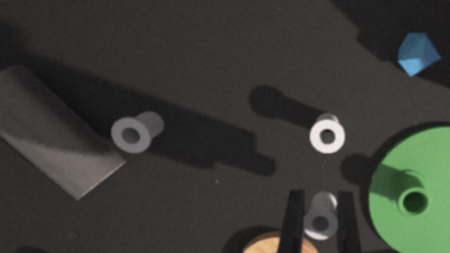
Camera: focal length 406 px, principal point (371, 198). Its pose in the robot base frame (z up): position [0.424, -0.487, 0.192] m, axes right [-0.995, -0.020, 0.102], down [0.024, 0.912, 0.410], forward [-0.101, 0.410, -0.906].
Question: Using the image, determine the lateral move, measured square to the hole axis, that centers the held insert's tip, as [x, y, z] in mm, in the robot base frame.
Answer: [-42.4, 1.6, 0.0]
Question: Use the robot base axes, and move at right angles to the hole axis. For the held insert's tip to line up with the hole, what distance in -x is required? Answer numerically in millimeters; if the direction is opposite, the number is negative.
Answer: 42.4
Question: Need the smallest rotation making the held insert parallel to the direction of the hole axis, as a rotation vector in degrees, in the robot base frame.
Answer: [-1, -4, 0]
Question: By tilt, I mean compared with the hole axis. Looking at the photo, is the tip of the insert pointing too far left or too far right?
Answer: It's pointing too far right.
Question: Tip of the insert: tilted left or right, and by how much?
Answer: Right by 4°
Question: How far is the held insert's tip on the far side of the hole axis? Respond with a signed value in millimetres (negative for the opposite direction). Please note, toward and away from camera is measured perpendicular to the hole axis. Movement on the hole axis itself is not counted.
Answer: -10.9
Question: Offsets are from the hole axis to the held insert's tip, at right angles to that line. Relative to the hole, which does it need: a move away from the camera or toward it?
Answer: away
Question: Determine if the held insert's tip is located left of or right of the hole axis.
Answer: left
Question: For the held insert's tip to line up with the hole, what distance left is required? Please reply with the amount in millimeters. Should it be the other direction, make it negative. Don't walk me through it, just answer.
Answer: -41.0
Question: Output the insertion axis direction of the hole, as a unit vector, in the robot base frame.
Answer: [0.00, 0.00, -1.00]
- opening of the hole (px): (414, 202)
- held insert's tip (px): (324, 202)
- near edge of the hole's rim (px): (412, 192)
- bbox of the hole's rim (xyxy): [402, 192, 425, 213]
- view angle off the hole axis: 28°
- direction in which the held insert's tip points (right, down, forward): [-0.03, -0.40, 0.92]
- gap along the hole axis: 0.5 mm
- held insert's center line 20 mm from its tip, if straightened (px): (324, 222)
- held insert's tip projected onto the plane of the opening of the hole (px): (324, 202)
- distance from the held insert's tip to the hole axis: 42.4 mm
